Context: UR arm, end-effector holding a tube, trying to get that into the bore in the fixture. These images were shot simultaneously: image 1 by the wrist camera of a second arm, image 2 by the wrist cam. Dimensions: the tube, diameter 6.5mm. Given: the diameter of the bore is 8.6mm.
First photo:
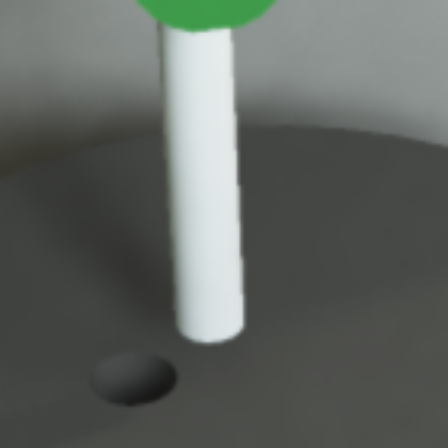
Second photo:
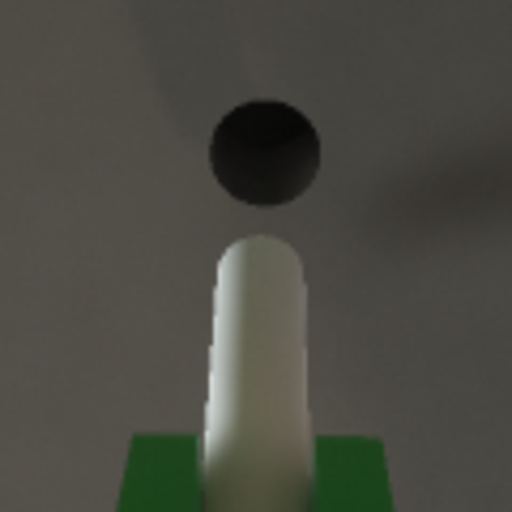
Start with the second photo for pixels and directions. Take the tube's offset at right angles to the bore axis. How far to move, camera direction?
8 mm toward the camera.
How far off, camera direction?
8 mm too far from the camera.
